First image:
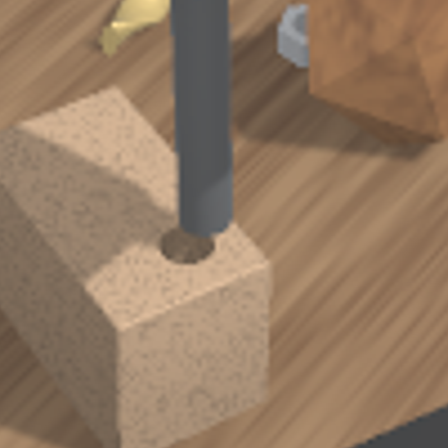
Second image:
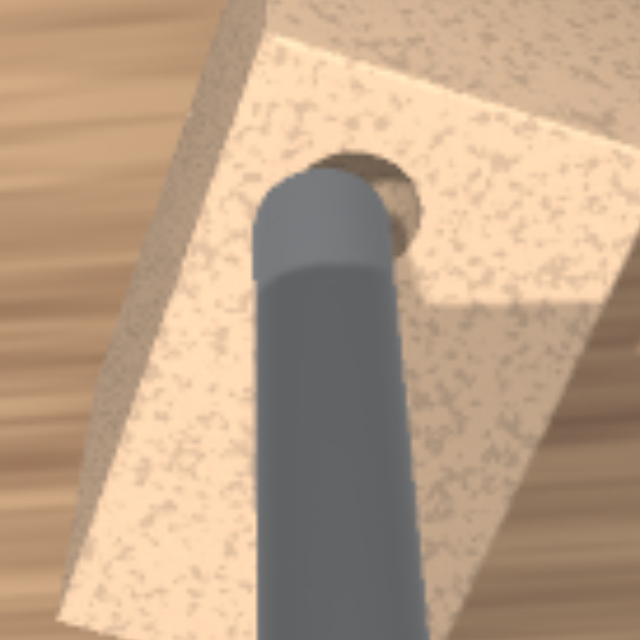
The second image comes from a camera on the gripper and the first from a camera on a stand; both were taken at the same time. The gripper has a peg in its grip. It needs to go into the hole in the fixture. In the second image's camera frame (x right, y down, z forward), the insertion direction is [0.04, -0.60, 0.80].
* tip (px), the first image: (205, 216)
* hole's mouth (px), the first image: (186, 244)
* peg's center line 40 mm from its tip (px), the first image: (200, 45)
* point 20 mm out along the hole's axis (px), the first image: (187, 160)
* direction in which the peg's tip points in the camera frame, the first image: [-0.03, 0.79, 0.61]
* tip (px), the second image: (321, 229)
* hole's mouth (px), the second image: (353, 213)
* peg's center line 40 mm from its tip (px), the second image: (339, 577)
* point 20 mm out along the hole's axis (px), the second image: (350, 362)
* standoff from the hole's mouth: 6.6 mm
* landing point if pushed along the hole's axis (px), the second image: (323, 183)
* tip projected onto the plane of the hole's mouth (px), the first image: (205, 244)
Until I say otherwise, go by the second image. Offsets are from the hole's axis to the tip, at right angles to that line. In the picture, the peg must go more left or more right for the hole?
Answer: More right
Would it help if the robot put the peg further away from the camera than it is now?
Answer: Yes
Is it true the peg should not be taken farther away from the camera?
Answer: No
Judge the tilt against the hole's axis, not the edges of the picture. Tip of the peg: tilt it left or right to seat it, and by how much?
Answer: Right by 3°
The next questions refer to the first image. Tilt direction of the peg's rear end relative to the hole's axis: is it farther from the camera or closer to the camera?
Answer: closer
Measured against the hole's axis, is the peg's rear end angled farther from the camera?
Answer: no
